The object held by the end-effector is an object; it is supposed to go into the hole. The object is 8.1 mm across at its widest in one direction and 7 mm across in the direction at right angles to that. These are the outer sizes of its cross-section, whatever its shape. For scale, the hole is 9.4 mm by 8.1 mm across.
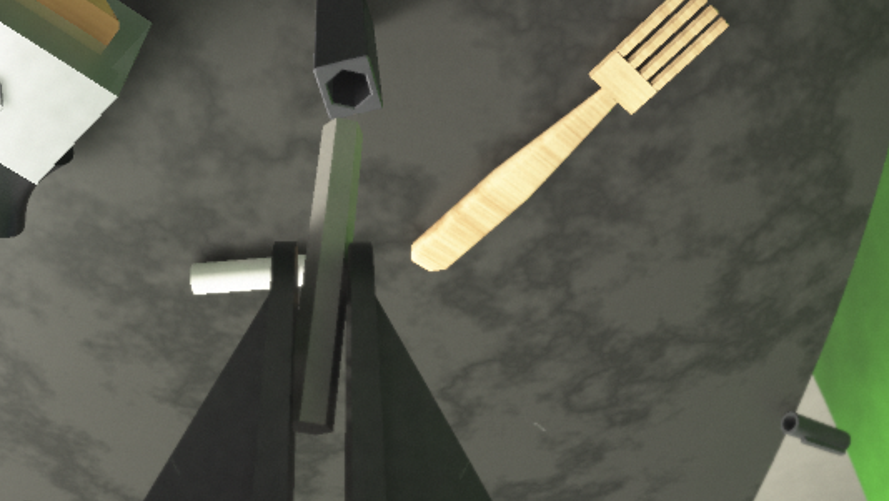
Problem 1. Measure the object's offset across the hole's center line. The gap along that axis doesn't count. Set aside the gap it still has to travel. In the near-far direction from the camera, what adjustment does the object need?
Move it nearer the camera.
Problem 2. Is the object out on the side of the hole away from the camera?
Yes
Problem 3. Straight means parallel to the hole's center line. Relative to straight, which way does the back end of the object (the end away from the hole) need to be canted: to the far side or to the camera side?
Camera side
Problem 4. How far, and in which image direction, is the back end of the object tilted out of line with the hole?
6° to the left
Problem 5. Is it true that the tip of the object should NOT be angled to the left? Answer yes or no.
no
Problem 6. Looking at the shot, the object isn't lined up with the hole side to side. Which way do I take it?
Right
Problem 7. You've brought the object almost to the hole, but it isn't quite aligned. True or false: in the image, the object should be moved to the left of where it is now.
False
